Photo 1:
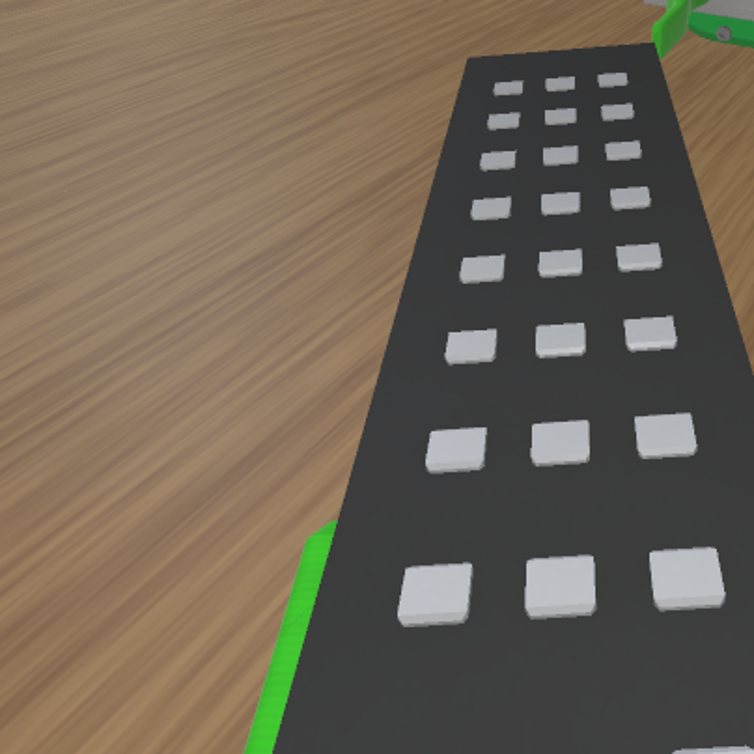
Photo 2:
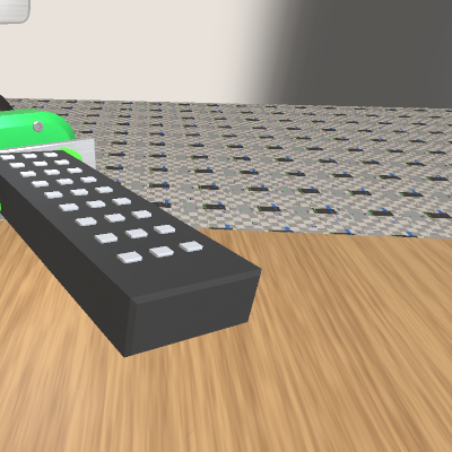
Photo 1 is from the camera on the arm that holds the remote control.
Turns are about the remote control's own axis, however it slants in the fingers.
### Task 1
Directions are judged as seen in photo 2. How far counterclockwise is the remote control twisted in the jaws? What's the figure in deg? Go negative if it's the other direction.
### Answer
-5

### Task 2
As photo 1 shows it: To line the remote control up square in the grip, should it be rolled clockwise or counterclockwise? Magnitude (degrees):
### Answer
clockwise, 5°

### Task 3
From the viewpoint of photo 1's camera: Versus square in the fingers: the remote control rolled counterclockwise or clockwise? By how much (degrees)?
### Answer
counterclockwise, 5°
